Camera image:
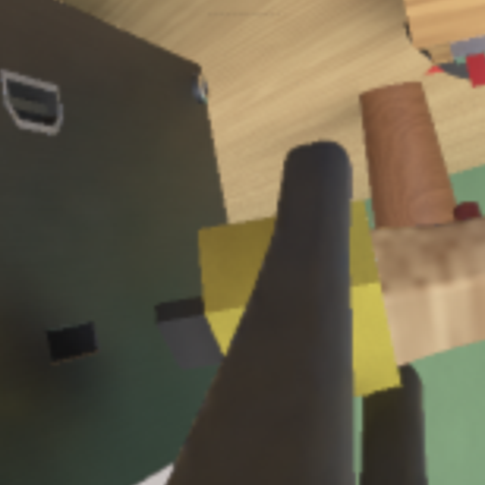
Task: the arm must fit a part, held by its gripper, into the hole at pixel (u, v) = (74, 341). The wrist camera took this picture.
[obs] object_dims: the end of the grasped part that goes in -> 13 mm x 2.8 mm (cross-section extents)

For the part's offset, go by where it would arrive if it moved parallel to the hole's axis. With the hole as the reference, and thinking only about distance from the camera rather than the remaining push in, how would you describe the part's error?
Further from the camera than the target
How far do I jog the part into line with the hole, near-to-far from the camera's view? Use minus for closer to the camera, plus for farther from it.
-15.5 mm
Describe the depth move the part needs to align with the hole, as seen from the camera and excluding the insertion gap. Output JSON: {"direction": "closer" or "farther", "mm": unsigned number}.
{"direction": "closer", "mm": 15.5}
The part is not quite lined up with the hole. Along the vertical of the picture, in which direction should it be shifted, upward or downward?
Upward
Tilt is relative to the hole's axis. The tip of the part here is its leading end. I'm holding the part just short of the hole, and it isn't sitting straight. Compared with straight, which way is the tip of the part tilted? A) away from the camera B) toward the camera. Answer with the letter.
B
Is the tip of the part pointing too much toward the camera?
Yes
